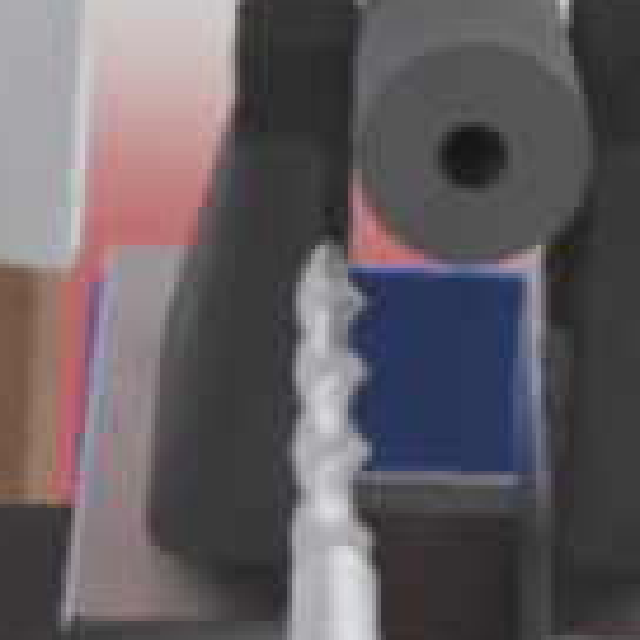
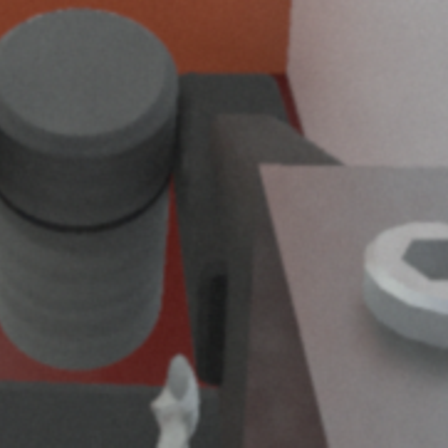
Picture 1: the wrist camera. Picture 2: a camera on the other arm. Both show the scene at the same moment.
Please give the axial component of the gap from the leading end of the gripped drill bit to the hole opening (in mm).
0.2 mm
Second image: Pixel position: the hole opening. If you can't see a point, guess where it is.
(77, 292)
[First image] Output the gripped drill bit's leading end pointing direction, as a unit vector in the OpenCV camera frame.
[-0.01, -0.42, 0.91]
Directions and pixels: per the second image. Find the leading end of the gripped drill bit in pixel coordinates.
(179, 377)
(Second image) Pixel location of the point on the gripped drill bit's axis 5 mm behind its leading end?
(173, 414)
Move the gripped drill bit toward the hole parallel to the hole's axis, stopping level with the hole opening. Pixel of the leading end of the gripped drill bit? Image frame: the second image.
(179, 376)
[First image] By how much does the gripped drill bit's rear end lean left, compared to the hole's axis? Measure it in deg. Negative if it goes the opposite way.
-1
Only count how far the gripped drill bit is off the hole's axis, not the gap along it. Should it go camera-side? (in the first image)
Yes.
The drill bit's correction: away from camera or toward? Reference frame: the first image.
Toward the camera.
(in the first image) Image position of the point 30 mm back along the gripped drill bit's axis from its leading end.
(333, 549)
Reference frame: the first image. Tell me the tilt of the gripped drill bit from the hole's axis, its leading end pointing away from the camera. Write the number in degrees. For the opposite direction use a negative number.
0
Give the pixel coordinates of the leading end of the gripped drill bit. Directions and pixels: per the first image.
(331, 271)
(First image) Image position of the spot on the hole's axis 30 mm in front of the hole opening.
(499, 416)
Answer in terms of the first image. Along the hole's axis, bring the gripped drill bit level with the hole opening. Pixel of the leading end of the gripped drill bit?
(331, 270)
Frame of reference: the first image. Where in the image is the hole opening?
(472, 157)
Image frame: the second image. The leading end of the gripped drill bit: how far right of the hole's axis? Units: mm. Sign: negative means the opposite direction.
7.5
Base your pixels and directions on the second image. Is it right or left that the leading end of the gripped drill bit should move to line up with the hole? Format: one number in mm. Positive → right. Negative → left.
-7.5
